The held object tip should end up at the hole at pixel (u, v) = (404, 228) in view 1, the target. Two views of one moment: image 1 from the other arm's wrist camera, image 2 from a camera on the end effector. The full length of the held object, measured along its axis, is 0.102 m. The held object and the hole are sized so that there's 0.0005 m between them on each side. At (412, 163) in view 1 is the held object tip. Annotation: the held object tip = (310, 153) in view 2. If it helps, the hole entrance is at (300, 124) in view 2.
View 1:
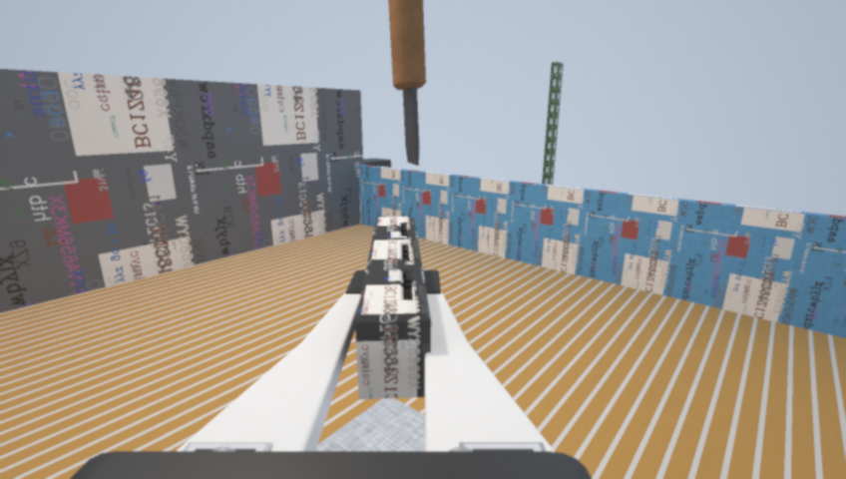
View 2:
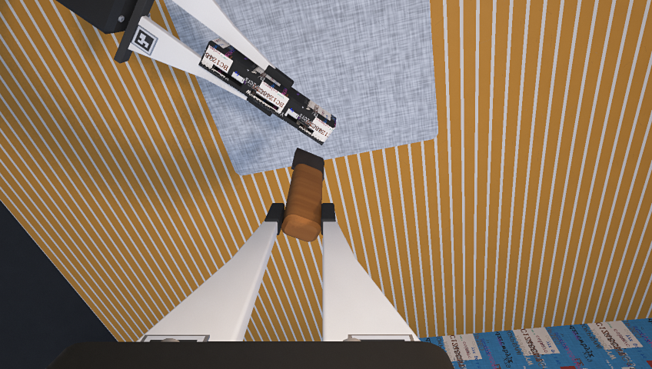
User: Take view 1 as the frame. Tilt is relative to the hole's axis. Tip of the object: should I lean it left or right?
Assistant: Left.
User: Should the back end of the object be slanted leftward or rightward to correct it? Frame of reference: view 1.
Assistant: It should be slanted rightward.
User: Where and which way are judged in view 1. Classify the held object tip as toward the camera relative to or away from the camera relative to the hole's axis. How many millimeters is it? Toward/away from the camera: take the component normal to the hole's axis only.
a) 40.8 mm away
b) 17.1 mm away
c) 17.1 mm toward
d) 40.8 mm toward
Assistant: b
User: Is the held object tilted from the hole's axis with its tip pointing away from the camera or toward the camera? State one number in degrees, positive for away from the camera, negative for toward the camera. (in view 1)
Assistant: -2
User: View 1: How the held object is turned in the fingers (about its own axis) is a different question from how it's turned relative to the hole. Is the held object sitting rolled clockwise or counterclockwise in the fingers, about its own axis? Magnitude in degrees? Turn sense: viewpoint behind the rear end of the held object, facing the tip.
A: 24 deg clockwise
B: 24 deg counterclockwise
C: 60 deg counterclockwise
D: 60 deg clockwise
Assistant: A
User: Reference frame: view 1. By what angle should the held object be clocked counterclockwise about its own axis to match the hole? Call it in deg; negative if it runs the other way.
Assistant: -10
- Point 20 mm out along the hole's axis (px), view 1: (403, 188)
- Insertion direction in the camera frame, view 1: [0.00, 0.96, 0.28]
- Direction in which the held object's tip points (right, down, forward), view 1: [0.04, 0.97, 0.26]
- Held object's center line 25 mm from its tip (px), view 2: (308, 167)
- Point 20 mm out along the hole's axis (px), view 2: (297, 132)
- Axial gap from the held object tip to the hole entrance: 29.6 mm
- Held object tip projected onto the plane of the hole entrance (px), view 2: (313, 139)
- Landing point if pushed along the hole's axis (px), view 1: (413, 220)
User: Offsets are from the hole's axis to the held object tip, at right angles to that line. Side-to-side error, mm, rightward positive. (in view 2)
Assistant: 14.7 mm
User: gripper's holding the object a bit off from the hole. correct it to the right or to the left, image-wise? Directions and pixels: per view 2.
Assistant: to the left
